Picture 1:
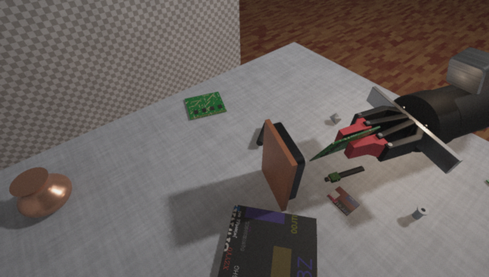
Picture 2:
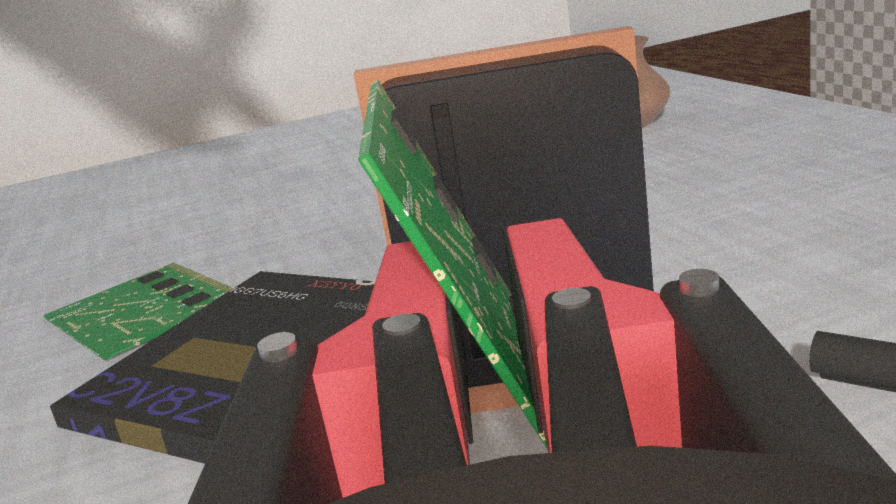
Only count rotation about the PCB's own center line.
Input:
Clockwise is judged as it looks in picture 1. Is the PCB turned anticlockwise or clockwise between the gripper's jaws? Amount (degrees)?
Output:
Clockwise, 22 degrees

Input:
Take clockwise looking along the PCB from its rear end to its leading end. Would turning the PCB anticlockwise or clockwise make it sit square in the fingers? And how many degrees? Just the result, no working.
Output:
Clockwise, 22 degrees

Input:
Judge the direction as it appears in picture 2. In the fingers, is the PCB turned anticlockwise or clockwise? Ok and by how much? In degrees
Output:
Anticlockwise, 22 degrees
